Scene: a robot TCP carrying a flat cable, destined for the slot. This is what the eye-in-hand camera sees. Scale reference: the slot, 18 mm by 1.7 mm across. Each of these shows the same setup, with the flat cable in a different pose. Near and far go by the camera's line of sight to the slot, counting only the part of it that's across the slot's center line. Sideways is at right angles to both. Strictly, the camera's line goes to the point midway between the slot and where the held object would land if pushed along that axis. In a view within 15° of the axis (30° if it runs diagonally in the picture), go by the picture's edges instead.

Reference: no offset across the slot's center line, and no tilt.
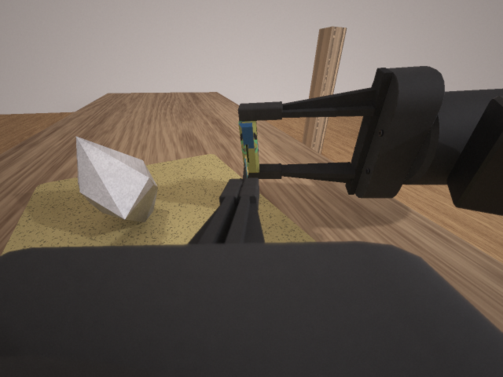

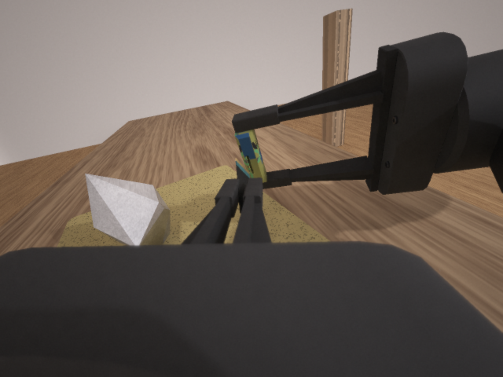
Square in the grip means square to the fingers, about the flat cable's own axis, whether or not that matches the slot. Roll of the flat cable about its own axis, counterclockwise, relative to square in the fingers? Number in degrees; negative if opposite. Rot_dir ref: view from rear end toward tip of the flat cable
32
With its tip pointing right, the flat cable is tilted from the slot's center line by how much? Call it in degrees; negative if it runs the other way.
-8
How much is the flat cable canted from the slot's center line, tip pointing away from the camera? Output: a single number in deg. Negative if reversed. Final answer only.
3

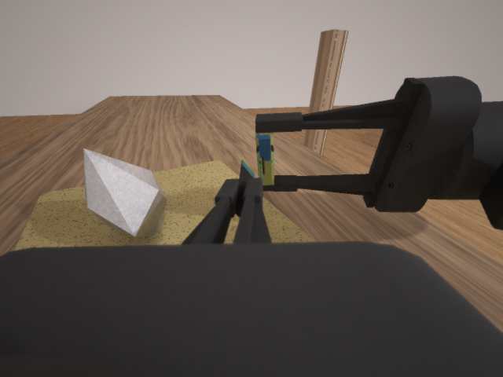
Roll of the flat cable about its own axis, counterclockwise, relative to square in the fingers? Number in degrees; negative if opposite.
30
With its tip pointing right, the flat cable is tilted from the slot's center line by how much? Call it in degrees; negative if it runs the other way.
0
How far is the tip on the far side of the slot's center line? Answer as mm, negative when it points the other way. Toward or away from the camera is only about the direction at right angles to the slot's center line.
-2.2
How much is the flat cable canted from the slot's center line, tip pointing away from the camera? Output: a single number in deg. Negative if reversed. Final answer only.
1

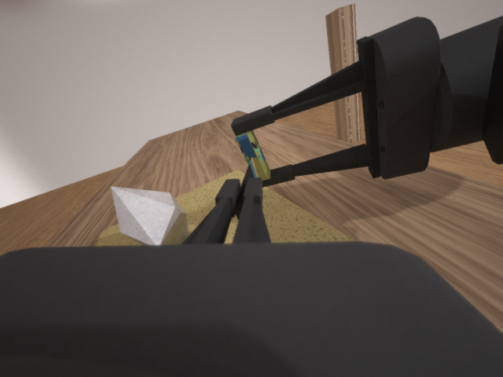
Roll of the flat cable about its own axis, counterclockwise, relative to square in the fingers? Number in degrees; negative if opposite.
12
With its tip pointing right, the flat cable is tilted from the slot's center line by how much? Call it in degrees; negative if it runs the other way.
8
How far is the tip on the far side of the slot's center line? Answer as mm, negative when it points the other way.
-6.0
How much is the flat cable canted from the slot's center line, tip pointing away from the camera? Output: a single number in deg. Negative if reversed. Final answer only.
2

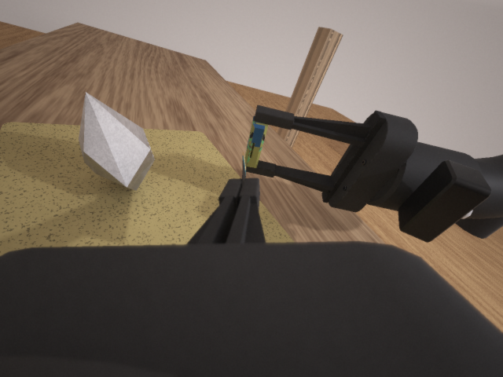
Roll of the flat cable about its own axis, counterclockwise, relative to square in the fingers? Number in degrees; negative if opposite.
0
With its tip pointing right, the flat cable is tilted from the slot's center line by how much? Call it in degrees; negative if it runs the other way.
-4
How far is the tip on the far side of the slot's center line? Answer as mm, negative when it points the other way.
-13.6
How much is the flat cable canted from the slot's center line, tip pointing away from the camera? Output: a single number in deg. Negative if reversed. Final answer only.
-2

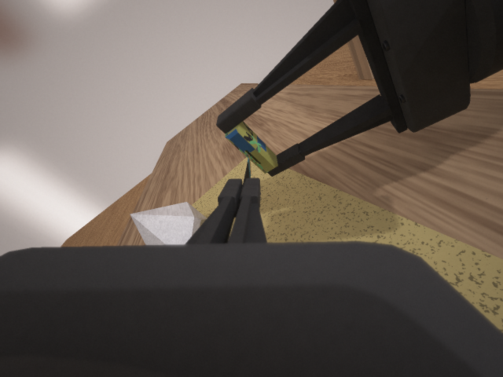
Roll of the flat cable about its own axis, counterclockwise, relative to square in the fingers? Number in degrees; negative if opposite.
0
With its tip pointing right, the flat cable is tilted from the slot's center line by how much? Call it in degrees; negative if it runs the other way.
7
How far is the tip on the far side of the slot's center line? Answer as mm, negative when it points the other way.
5.3
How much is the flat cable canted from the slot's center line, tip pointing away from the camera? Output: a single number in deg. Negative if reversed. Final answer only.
6

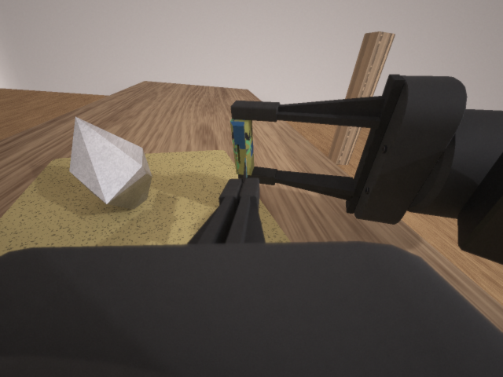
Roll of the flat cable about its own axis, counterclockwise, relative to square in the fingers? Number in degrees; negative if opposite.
-3
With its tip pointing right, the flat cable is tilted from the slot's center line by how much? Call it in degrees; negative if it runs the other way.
-9
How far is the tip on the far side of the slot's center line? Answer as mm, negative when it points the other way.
2.3

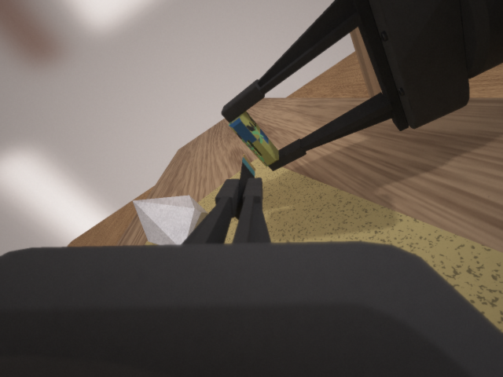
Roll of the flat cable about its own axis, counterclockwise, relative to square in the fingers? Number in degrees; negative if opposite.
27
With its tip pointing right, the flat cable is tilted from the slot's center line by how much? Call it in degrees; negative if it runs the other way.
1
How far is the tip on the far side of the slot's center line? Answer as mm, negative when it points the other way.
6.7
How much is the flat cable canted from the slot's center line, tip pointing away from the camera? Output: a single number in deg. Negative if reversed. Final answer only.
-2
